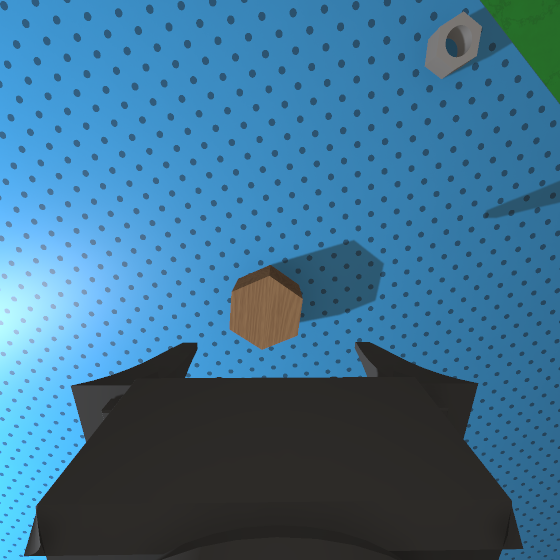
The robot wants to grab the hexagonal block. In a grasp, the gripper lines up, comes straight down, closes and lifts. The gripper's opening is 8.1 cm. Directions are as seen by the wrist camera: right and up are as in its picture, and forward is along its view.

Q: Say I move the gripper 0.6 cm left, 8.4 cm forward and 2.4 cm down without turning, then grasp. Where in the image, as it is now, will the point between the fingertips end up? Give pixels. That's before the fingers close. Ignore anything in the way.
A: [270, 349]

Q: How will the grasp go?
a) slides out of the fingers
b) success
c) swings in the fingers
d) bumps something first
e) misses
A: e

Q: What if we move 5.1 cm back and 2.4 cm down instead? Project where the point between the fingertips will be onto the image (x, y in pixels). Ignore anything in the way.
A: [274, 459]

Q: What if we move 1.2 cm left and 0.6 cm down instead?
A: [253, 357]

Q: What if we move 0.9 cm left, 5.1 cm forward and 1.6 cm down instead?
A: [264, 350]

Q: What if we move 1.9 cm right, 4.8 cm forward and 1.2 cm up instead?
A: [304, 310]
